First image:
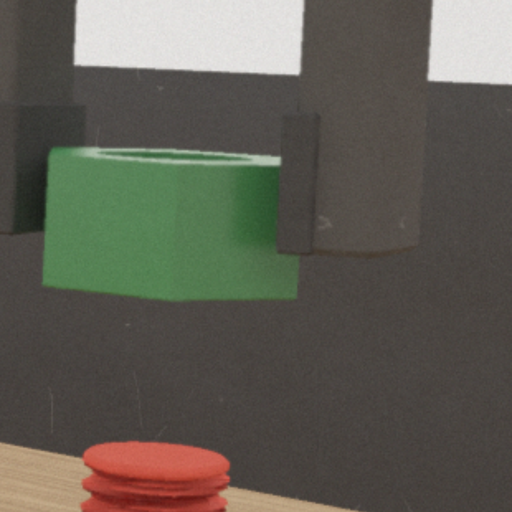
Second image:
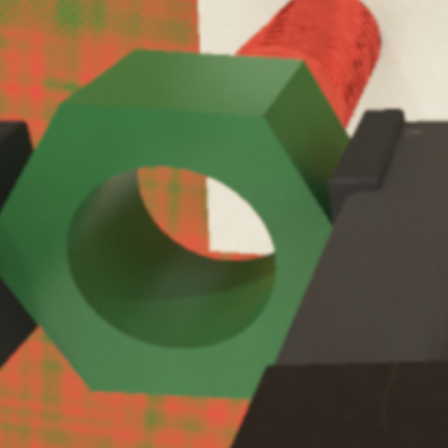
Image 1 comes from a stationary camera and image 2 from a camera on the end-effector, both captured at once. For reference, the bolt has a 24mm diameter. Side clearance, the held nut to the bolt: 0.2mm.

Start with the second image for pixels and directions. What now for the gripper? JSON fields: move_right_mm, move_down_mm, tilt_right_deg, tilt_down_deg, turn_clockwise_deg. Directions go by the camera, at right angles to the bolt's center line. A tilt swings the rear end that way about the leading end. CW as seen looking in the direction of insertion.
{"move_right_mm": 0.0, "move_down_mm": 0.0, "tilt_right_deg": 0, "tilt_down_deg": 0, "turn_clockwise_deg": 0}
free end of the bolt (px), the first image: (156, 454)
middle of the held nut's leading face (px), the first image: (166, 285)
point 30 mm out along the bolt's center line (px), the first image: (167, 267)
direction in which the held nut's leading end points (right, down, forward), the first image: [-0.04, 0.99, 0.13]
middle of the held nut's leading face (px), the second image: (226, 183)
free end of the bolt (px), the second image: (276, 112)
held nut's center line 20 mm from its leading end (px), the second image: (173, 259)
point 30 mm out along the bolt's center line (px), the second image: (219, 193)
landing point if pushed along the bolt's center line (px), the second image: (276, 112)
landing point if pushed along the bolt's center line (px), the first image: (156, 454)
